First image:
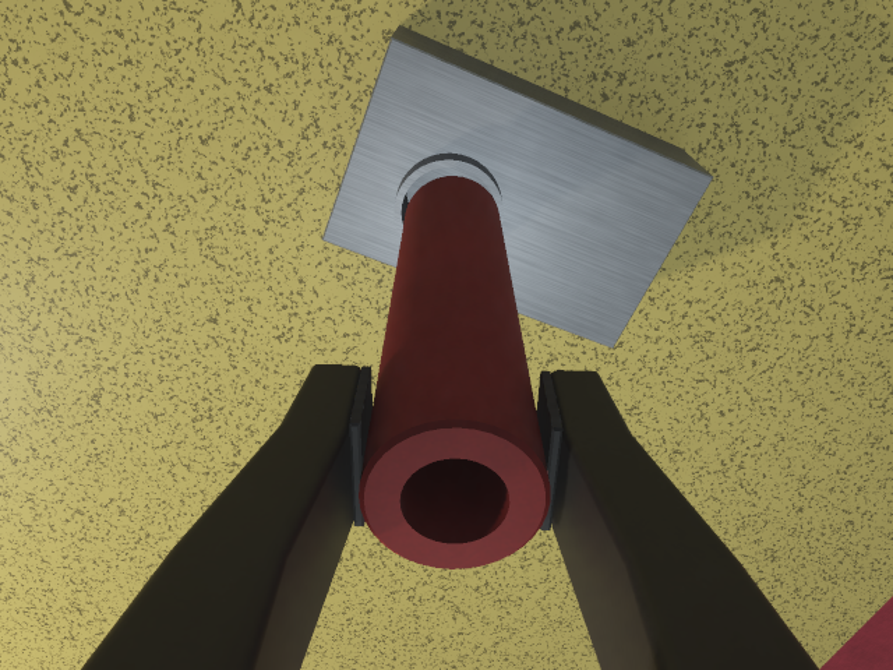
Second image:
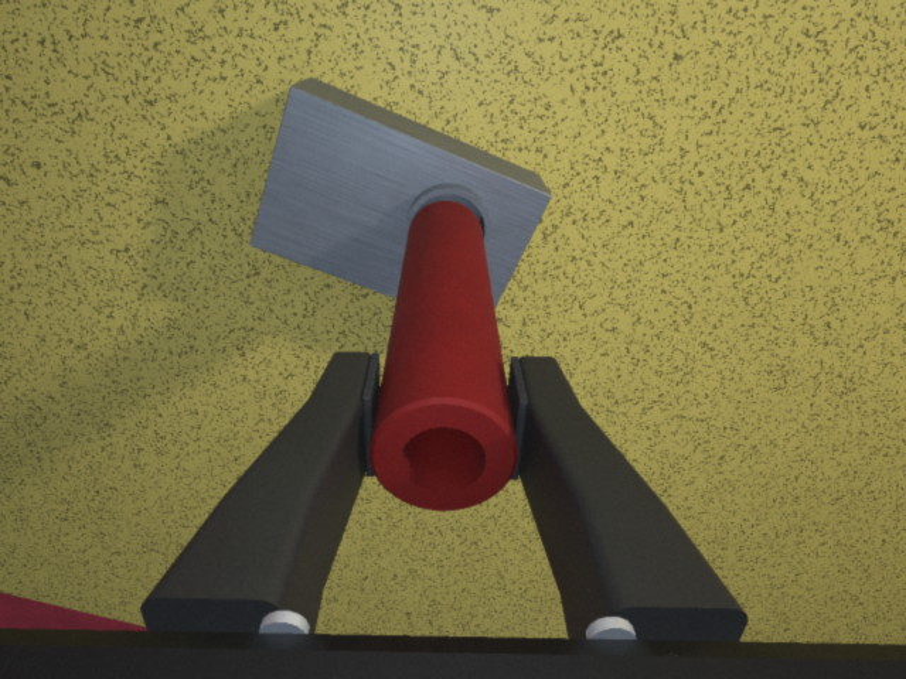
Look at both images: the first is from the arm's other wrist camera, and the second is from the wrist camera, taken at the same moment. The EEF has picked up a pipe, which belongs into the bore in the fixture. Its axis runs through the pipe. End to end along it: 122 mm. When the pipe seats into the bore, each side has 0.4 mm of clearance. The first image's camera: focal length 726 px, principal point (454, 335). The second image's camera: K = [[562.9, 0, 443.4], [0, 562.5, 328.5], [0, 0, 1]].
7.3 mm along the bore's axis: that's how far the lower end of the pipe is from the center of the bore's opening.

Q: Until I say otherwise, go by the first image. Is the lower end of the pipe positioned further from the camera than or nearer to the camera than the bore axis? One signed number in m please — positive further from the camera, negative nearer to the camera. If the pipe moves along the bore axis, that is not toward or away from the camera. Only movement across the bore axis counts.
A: 0.000
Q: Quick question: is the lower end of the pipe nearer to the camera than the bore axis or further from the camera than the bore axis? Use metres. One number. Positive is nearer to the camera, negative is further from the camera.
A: 0.000
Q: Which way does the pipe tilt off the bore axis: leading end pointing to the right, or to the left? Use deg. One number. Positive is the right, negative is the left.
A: -0.2
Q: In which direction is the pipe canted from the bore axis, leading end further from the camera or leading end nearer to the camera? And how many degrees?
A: 0.3° further
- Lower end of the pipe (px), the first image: (452, 222)
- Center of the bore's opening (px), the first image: (448, 214)
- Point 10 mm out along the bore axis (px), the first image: (448, 225)
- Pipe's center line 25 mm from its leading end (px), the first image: (452, 254)
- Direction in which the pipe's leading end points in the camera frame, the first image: [-0.01, -0.47, 0.88]
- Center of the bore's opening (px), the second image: (448, 230)
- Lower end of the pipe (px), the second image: (445, 237)
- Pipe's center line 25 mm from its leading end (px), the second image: (445, 262)
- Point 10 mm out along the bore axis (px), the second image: (448, 239)
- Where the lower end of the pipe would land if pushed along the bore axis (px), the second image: (445, 230)
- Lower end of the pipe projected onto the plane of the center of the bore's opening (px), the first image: (452, 214)
